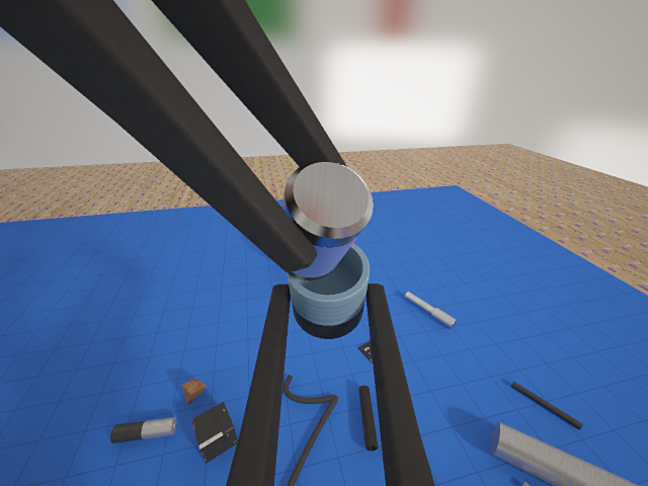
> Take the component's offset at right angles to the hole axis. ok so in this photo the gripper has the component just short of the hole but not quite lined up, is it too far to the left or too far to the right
too far to the left
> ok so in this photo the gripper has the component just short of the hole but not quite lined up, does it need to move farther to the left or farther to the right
farther to the right
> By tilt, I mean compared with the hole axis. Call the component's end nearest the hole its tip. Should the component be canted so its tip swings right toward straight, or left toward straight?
Right
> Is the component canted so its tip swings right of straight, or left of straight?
Left
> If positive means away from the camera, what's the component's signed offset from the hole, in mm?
+3.8 mm
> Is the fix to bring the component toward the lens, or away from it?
Toward the lens, 3.8 mm.
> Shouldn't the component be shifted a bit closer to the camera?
Yes
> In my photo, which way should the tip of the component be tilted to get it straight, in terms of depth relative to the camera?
Toward the camera
